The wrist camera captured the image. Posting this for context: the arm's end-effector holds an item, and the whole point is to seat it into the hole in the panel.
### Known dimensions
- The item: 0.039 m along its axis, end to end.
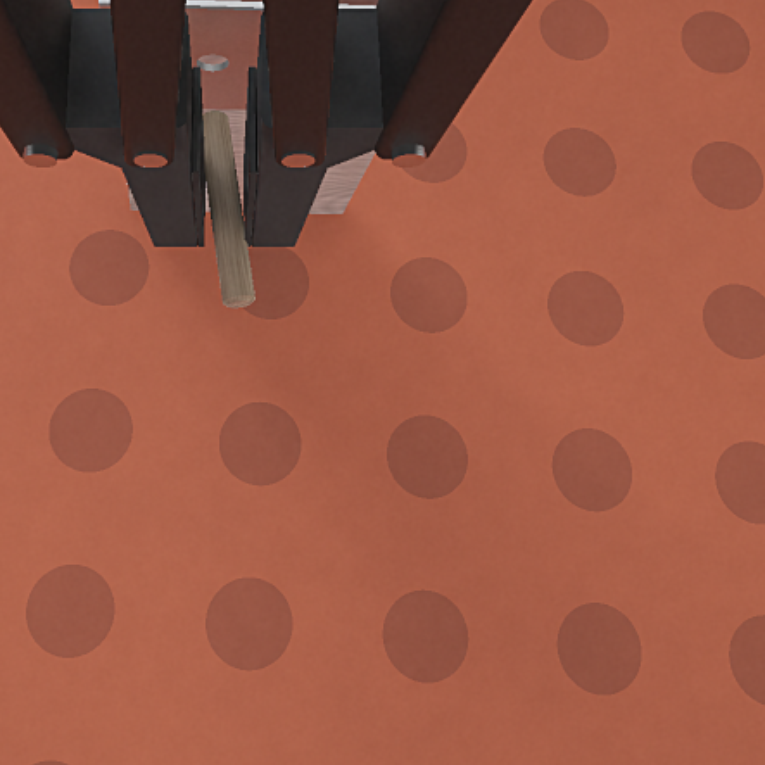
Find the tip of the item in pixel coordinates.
(212, 116)
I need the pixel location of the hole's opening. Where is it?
(212, 63)
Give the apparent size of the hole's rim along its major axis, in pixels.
32 px
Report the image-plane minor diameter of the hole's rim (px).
16 px
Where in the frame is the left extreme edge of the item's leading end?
(201, 117)
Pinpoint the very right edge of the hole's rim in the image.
(228, 63)
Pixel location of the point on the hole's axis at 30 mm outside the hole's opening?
(212, 203)
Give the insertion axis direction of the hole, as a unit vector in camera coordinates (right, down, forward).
[0.00, -0.96, 0.26]
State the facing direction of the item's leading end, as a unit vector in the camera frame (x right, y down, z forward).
[-0.13, -0.95, 0.28]
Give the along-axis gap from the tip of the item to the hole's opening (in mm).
11.7 mm
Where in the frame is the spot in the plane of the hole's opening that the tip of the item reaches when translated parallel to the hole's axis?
(212, 63)
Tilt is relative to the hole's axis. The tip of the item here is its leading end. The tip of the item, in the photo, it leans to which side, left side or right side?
left
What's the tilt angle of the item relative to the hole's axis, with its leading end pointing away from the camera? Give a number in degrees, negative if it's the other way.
1
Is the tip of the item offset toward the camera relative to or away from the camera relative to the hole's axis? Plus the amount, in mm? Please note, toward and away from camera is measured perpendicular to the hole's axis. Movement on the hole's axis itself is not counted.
0.0 mm
